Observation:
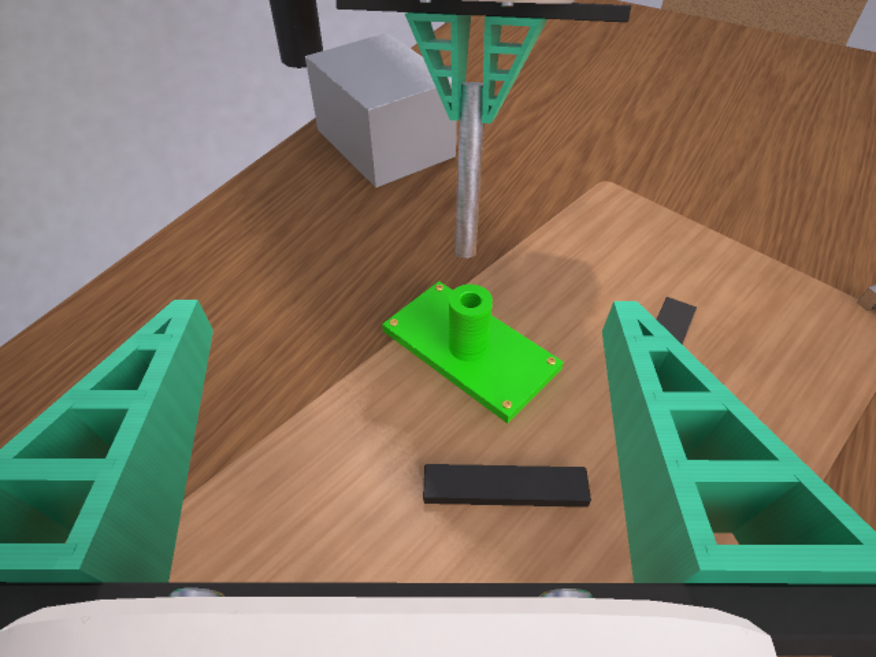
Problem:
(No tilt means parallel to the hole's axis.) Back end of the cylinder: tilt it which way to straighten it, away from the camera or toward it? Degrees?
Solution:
Toward the camera, 19°
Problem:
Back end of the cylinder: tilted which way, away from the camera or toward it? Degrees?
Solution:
Away from the camera, 19°
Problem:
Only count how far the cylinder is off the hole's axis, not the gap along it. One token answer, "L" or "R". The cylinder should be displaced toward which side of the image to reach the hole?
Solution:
R
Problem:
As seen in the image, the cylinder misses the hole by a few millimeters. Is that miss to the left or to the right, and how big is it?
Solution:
To the left, 4.3 mm
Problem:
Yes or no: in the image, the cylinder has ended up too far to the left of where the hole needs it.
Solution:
Yes
